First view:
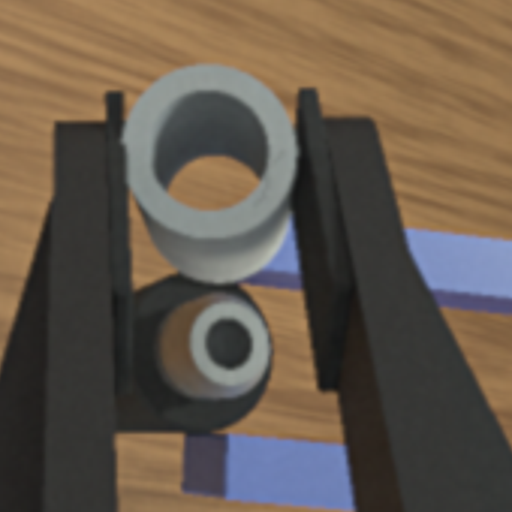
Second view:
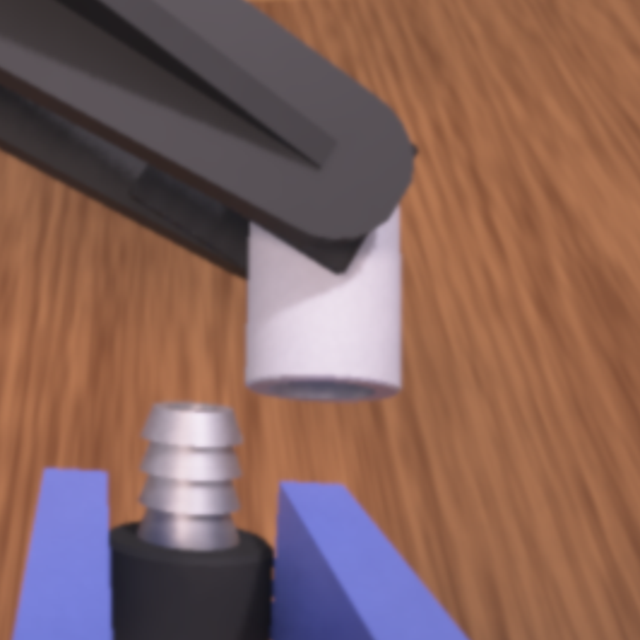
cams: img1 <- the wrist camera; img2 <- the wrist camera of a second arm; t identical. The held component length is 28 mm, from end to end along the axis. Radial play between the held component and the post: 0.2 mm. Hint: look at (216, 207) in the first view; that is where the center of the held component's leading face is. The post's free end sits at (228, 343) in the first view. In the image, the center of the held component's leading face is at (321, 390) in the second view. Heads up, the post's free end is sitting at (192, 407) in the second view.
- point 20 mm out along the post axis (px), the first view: (283, 331)
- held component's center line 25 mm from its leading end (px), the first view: (209, 156)
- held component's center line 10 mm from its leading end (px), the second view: (322, 295)
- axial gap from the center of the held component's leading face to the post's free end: 2.0 mm
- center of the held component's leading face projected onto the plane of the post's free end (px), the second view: (320, 410)
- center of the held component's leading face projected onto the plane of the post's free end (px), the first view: (211, 209)

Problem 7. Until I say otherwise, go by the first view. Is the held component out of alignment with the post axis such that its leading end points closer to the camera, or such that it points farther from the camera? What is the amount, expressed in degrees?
farther, 13.3 deg

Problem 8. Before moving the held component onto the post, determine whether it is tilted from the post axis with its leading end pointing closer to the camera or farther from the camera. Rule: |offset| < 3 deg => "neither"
farther

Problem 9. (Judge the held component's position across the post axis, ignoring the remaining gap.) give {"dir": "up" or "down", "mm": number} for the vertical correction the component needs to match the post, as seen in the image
{"dir": "down", "mm": 13.0}

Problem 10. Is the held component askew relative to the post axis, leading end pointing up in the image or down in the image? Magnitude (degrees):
down, 7.6 deg

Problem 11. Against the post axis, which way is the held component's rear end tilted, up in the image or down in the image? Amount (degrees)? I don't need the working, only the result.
up, 7.6 deg
